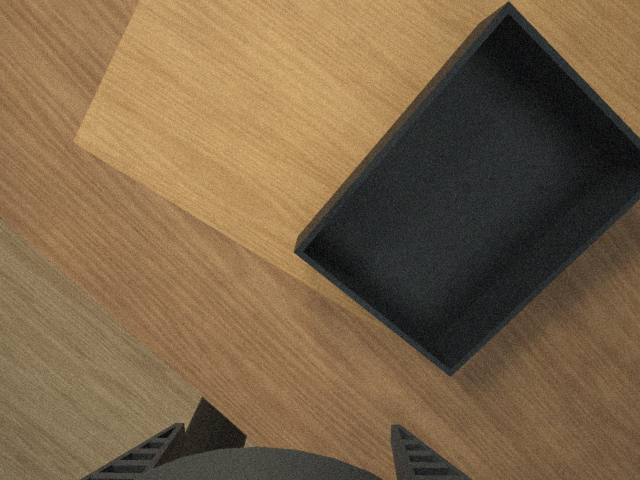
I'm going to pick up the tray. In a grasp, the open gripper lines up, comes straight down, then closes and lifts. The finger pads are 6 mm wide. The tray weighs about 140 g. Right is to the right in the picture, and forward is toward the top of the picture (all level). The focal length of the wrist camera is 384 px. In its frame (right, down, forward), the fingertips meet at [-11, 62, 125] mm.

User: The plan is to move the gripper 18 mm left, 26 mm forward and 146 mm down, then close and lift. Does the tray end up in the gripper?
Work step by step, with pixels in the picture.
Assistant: Open fingertips: [229, 239] and [328, 239]
Their height above the table: 11 mm
Way in: clear.
The fingers overlap it by 27 mm from their tips.
Width at the pads: 14 mm
Once gripped, the pads press on it about 20° from head-on.
Weight: about 140 g
Center of mass: [460, 205], 106 mm horizontally from the middle of where it's gripped
The pads can hold that.
Answer: Yes.
